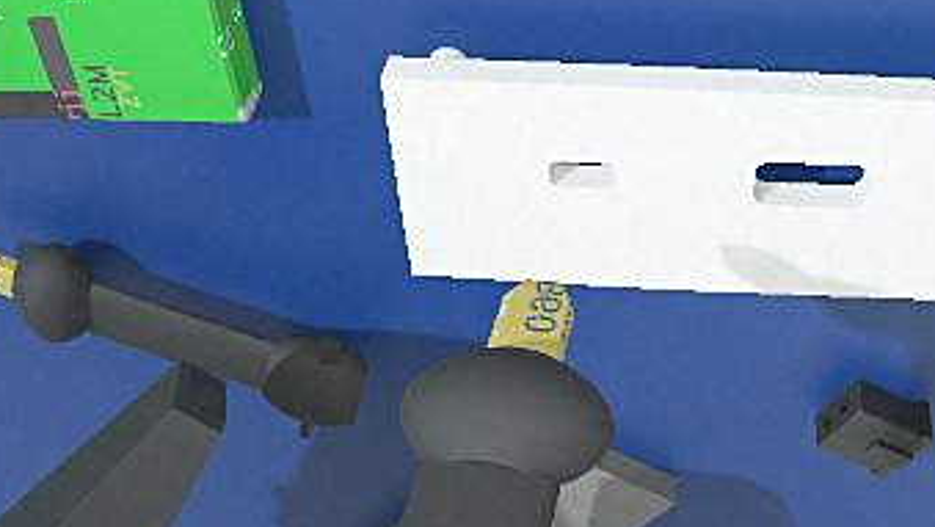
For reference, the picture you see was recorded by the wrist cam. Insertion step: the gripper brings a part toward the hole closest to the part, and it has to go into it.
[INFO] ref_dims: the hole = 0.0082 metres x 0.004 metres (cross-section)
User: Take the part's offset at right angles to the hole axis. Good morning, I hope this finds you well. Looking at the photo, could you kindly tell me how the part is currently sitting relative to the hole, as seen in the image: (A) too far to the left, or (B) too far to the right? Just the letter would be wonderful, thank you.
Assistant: A

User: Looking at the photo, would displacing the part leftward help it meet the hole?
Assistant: No

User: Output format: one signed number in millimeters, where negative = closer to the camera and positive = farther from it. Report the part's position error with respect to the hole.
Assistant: -4.3

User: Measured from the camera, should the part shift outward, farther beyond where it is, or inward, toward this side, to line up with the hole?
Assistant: Outward

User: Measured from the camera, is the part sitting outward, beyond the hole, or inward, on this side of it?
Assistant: Inward

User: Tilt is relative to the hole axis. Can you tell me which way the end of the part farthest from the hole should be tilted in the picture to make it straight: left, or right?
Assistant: Right

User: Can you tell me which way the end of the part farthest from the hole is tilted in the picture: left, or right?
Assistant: Left

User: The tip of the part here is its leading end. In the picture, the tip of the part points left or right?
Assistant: right
